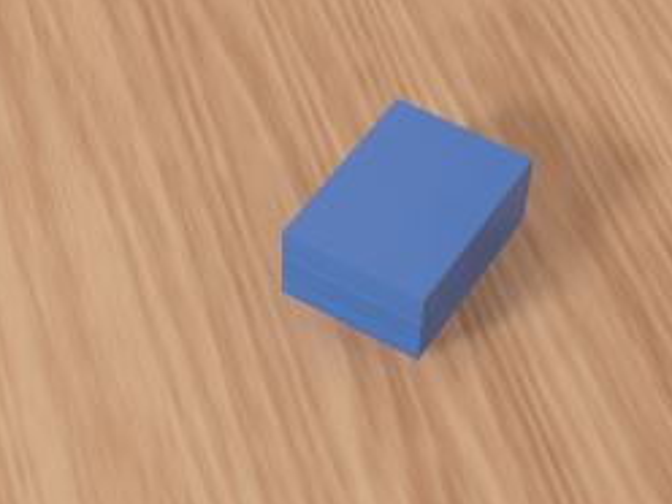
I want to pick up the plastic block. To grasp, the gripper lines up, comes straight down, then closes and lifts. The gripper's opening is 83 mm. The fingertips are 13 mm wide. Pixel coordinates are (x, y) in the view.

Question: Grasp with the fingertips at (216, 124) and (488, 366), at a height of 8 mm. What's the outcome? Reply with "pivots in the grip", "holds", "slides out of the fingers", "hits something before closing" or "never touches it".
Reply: holds
